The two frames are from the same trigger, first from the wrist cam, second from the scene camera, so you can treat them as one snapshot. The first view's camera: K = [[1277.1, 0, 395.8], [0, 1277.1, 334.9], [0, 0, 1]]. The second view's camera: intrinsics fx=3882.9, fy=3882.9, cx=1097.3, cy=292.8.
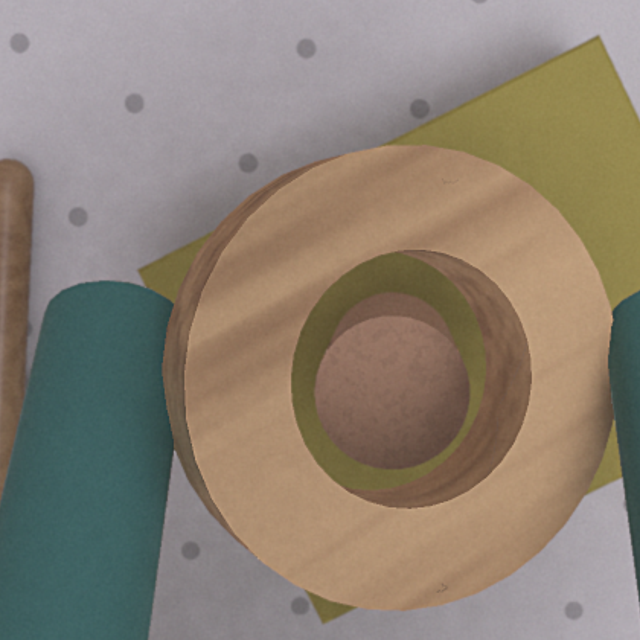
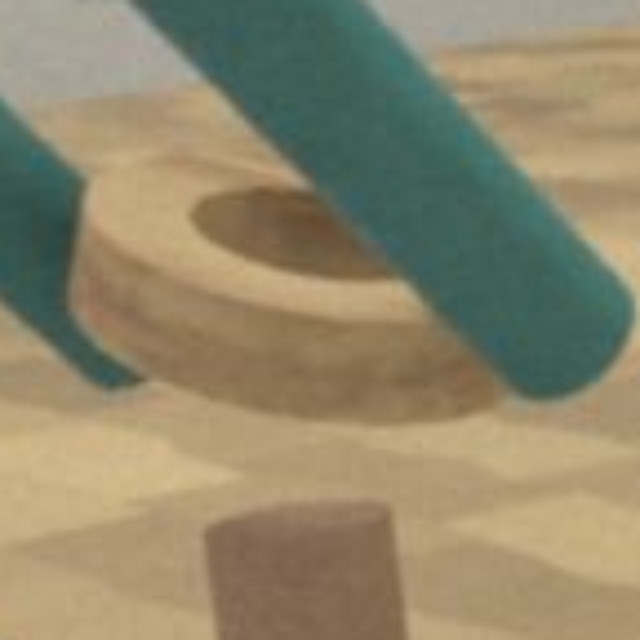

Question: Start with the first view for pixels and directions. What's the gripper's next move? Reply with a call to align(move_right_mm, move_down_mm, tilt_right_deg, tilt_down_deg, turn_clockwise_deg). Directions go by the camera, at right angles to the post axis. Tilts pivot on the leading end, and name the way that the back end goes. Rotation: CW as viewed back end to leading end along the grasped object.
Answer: align(1.4, 4.4, -21, 2, 0)
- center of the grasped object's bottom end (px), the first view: (377, 370)
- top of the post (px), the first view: (392, 393)
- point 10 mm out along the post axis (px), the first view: (392, 408)
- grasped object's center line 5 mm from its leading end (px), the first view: (396, 375)
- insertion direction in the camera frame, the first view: [0.00, -0.10, 0.99]
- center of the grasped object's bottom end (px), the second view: (299, 333)
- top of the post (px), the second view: (297, 520)
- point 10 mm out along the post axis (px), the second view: (283, 407)
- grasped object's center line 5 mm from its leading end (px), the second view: (309, 281)
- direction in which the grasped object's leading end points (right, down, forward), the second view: [-0.24, 0.92, 0.31]
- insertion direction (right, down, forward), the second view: [0.09, 0.98, 0.16]
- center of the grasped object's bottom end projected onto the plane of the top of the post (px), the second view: (321, 508)
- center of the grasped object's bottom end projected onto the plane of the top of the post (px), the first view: (378, 351)
